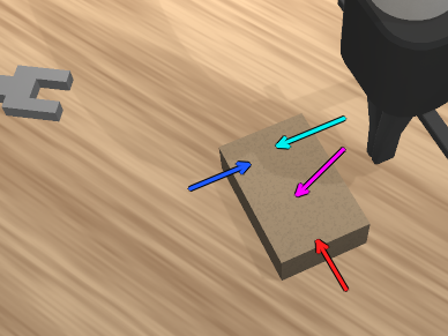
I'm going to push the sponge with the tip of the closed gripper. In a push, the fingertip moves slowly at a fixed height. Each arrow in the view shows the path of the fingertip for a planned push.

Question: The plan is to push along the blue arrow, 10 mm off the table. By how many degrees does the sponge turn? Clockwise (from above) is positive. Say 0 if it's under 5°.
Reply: 17

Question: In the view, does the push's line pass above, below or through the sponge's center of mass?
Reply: Above it

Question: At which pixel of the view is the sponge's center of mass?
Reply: [292, 194]
